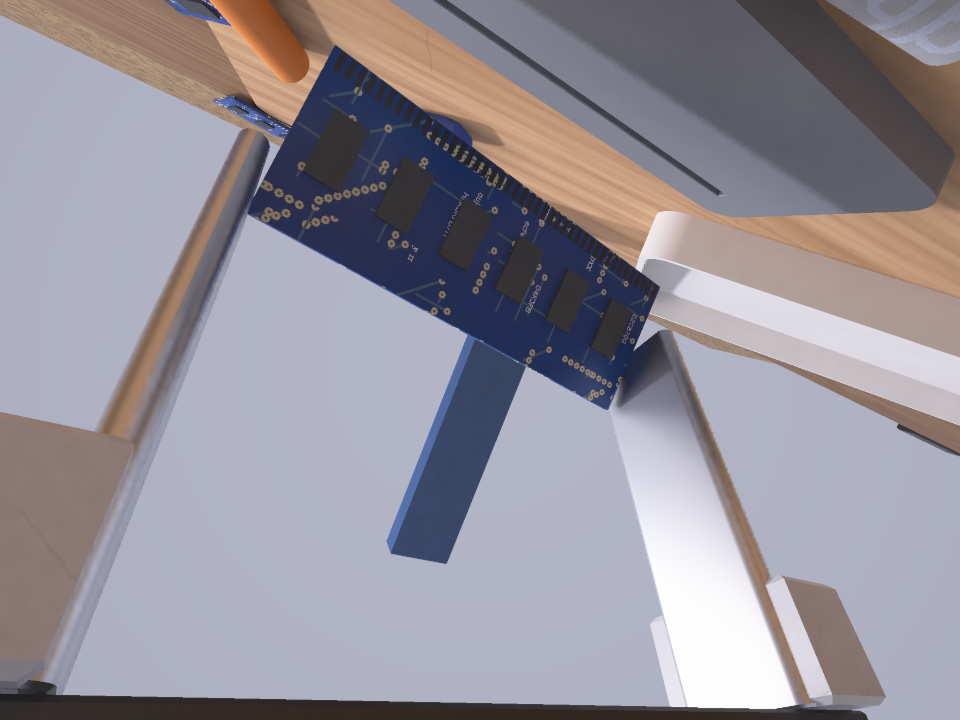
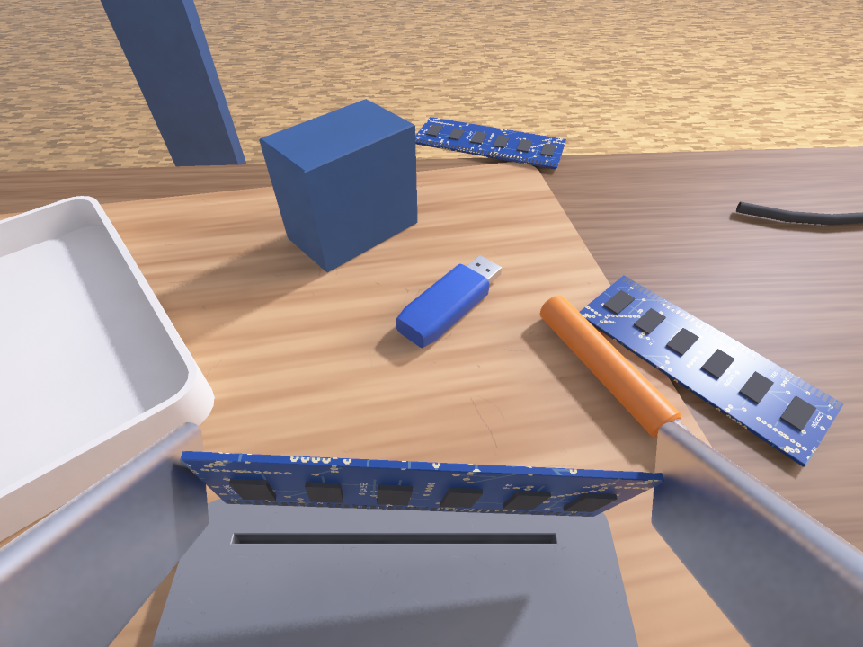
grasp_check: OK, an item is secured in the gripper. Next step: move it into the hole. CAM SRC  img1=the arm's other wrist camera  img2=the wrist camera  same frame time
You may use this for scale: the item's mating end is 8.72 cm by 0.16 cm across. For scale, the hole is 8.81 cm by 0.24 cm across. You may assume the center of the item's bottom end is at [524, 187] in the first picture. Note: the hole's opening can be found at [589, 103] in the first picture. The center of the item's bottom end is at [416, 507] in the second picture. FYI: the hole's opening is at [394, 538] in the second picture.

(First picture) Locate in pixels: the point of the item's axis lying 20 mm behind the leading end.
[485, 270]

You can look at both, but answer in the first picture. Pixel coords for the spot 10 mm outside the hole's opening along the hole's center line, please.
[571, 148]

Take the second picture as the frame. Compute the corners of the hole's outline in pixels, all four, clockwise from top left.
[238, 533], [550, 533], [551, 543], [236, 543]

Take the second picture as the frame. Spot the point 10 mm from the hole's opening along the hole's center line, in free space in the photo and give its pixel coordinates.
[391, 526]

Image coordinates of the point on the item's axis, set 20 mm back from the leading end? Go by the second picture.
[426, 485]

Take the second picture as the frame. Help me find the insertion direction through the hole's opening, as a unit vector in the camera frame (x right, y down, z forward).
[0.00, 0.66, 0.76]

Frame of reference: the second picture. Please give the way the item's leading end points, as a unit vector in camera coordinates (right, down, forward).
[-0.12, 0.54, 0.83]

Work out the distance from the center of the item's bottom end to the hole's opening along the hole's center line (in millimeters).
21.8

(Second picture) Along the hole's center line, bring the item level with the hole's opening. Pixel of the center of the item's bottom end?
[418, 535]

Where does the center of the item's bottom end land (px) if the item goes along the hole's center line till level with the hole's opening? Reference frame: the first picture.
[563, 87]

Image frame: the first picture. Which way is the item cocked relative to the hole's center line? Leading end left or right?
Right

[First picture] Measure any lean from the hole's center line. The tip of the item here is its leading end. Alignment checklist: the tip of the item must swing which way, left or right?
left

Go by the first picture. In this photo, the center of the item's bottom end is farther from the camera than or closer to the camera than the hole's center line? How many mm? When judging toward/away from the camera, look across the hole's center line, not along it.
2.2 mm closer

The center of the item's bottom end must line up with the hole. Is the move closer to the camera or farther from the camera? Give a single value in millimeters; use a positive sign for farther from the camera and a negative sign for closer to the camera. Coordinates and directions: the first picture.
2.2

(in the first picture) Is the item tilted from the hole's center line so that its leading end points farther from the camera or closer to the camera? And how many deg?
10° farther

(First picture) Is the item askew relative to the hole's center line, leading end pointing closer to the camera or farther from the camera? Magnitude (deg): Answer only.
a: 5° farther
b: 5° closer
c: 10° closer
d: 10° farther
d

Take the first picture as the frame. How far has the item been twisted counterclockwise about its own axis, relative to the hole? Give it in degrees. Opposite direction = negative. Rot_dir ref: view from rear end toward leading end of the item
0
